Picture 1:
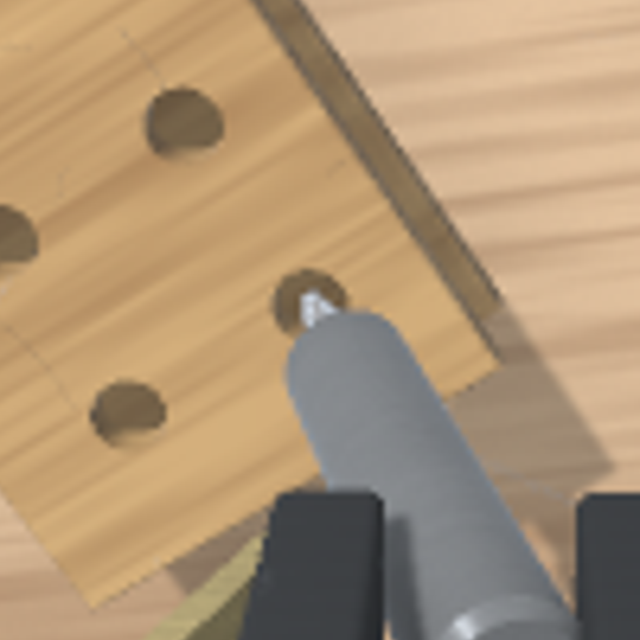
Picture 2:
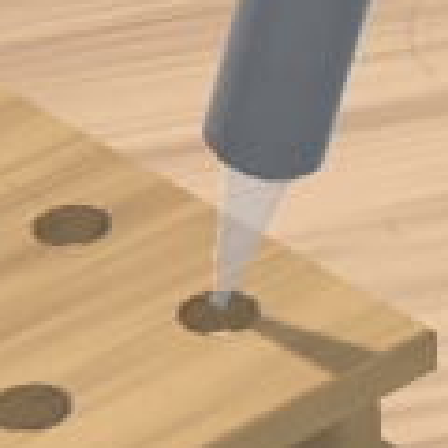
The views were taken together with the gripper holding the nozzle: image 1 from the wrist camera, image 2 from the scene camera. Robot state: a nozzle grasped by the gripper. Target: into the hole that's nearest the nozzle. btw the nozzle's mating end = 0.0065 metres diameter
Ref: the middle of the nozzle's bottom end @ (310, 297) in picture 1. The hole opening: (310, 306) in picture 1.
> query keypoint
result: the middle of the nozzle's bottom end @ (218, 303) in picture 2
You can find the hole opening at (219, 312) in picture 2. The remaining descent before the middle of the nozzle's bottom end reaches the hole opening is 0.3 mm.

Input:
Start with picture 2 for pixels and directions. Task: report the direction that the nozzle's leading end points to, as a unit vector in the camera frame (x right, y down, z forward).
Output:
[-0.26, 0.81, 0.53]
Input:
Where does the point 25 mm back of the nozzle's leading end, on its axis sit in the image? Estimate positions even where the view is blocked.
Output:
(286, 61)
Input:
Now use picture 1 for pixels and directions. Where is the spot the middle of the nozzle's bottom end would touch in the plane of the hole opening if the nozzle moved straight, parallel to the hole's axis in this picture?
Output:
(311, 296)
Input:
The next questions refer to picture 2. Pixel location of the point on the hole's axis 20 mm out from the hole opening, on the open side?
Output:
(205, 117)
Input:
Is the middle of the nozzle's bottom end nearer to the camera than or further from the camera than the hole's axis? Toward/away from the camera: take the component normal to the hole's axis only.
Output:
Further
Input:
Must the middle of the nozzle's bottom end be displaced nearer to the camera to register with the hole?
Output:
Yes
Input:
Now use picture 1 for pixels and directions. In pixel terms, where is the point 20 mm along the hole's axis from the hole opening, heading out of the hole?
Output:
(285, 394)
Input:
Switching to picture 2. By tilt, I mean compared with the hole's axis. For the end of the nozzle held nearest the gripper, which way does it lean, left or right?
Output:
right
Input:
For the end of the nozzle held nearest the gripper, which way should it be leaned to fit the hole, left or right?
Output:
left
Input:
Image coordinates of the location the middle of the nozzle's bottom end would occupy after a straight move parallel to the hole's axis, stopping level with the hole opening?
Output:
(218, 306)
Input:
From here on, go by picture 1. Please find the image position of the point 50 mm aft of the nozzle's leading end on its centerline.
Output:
(449, 566)
